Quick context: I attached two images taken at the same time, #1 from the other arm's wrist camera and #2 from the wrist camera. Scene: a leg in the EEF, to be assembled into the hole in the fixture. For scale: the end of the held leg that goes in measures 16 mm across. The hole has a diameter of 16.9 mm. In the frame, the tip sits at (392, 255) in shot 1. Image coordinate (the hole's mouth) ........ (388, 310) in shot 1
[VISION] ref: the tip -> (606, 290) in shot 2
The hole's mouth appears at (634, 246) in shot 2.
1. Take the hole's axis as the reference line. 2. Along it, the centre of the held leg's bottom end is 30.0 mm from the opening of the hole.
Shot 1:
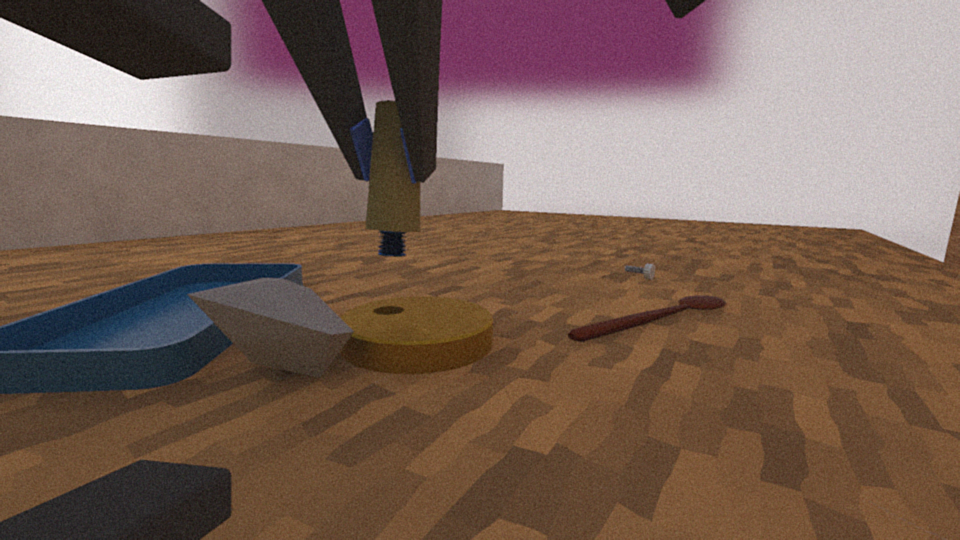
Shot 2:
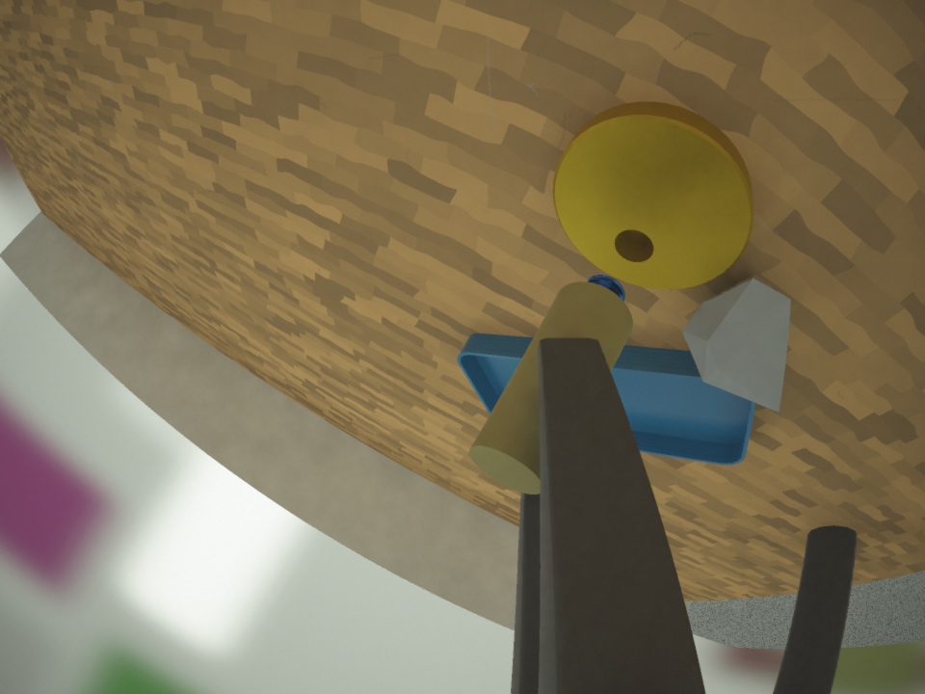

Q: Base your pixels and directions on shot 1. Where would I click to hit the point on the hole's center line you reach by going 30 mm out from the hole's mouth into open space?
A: (387, 256)
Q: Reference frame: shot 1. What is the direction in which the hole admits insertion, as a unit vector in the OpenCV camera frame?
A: [-0.02, 0.98, 0.19]
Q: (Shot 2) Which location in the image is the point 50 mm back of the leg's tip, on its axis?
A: (551, 392)
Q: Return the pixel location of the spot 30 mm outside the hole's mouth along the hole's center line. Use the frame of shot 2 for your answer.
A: (618, 295)
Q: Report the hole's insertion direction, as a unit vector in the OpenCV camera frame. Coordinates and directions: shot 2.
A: [0.44, -0.74, 0.51]
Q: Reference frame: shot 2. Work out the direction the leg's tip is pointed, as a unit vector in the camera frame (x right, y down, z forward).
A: [0.52, -0.70, 0.50]
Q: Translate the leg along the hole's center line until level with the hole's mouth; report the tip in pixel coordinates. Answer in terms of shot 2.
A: (622, 242)
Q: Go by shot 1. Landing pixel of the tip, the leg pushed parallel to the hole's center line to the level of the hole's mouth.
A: (393, 307)
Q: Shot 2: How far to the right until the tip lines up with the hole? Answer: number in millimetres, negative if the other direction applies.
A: 5.0
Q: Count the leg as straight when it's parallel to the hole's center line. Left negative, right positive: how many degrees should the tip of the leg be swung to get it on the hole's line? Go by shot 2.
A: -5.3°
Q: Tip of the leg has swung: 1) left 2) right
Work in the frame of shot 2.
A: 2
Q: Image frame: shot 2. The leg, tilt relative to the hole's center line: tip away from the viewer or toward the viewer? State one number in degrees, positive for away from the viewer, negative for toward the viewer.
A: 1.1
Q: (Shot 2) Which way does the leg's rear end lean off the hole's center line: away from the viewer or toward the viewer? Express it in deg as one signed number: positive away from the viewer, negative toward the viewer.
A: -1.1
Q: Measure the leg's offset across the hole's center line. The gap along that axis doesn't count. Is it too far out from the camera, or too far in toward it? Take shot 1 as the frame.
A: Too far out from the camera, 4.4 mm.
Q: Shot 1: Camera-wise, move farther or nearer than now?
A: Nearer
